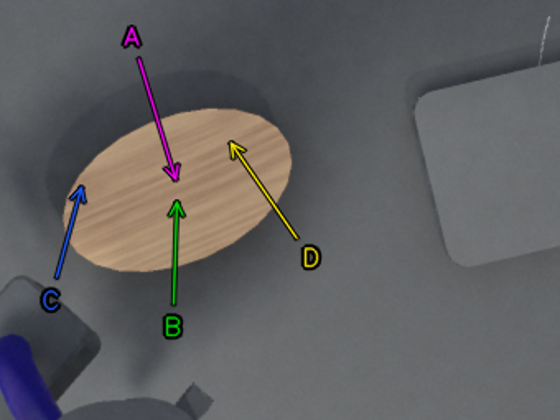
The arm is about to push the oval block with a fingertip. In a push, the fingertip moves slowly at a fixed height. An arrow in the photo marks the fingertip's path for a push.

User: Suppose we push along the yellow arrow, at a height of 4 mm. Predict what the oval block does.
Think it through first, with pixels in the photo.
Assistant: The push goes from (296, 238) to (231, 143).
In the photo, it goes mostly up.
The center of mass is at (177, 190).
The push's line passes right of the center of mass.
Pushing up, right of the center of mass, turns it counterclockwise.
Answer: It slides, and turns counterclockwise by about 30° (seen from above).
